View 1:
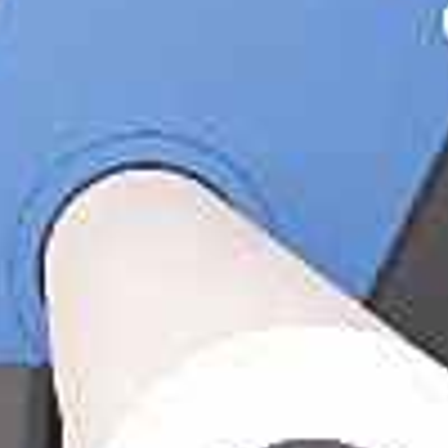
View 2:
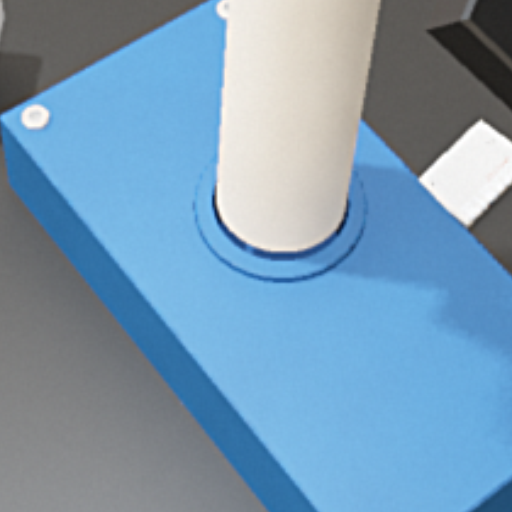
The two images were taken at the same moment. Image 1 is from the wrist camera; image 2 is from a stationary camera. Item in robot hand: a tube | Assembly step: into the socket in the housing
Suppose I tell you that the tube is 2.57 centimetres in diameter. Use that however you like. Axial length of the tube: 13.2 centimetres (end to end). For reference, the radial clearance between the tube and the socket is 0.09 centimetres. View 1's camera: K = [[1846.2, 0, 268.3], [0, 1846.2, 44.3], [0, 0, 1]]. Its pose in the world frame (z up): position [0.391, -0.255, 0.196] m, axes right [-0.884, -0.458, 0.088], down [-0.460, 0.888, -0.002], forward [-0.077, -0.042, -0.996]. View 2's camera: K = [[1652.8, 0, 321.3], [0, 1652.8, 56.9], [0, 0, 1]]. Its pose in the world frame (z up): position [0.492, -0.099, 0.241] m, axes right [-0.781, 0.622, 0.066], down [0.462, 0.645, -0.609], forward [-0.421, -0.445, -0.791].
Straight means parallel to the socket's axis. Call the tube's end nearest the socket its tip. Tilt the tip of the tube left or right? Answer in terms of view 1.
Right
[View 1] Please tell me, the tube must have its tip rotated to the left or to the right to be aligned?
To the right.
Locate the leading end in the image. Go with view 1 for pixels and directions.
(146, 271)
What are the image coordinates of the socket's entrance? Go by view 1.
(146, 269)
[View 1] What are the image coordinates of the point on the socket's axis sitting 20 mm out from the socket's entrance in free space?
(150, 290)
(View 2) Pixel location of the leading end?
(281, 197)
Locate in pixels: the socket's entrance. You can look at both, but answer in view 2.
(281, 201)
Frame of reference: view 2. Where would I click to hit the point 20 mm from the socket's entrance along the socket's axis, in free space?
(285, 144)
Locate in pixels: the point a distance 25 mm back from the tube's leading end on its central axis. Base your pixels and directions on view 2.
(290, 120)
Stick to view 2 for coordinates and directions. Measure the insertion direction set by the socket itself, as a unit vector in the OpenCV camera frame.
[-0.07, 0.61, 0.79]
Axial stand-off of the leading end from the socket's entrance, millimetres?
2 mm
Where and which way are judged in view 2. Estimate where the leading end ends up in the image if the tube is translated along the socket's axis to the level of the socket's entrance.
(281, 201)
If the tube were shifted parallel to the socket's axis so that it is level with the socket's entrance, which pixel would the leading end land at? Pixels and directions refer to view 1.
(146, 269)
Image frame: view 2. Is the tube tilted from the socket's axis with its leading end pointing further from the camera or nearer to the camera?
Nearer
